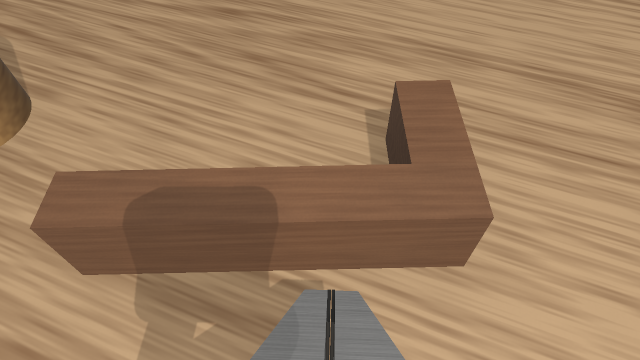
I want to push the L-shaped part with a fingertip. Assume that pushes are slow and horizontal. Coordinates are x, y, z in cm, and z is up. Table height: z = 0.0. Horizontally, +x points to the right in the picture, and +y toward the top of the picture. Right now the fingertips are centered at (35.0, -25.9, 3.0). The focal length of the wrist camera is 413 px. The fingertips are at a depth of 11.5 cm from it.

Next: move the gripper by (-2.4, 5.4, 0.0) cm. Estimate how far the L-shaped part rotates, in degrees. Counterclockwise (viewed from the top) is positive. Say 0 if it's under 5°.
-21

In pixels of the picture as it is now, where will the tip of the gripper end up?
(261, 164)

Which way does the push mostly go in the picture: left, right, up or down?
up
